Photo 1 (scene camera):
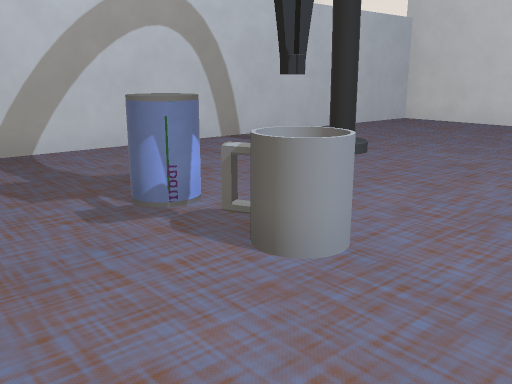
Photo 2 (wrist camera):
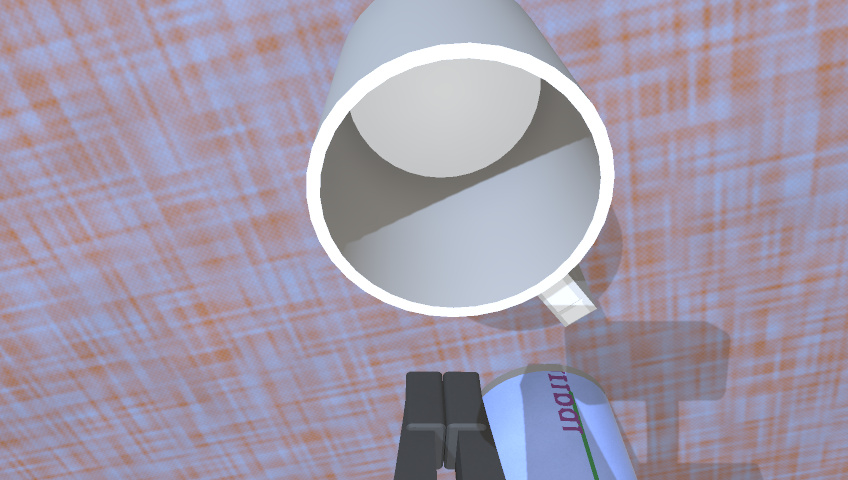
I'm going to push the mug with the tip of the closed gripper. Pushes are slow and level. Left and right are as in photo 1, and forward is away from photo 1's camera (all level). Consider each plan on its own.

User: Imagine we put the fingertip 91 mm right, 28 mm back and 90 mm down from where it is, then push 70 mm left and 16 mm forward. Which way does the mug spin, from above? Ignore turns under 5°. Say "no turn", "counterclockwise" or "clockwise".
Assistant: counterclockwise

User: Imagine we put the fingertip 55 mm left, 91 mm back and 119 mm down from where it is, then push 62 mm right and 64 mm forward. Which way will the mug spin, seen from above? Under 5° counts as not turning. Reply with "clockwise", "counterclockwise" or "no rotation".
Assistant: counterclockwise

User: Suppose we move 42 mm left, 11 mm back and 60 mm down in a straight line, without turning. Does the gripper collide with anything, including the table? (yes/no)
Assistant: yes

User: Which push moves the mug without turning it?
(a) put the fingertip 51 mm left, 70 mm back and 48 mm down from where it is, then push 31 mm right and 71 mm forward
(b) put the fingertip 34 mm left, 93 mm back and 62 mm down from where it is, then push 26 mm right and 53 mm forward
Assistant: (b)

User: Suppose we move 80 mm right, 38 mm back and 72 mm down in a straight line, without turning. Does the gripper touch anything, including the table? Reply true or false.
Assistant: true

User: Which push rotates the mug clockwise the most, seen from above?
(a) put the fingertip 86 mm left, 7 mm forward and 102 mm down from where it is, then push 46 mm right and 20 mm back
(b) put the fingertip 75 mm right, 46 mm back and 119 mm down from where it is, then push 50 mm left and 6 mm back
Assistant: (b)

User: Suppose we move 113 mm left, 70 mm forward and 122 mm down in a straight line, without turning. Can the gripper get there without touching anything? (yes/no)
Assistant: no
